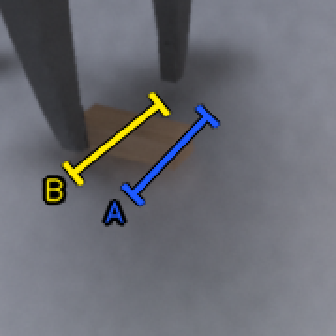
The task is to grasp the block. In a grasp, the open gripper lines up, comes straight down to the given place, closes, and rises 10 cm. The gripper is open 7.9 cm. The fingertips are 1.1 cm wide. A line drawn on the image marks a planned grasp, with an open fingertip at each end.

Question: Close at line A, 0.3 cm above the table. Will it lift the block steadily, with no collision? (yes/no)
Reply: yes
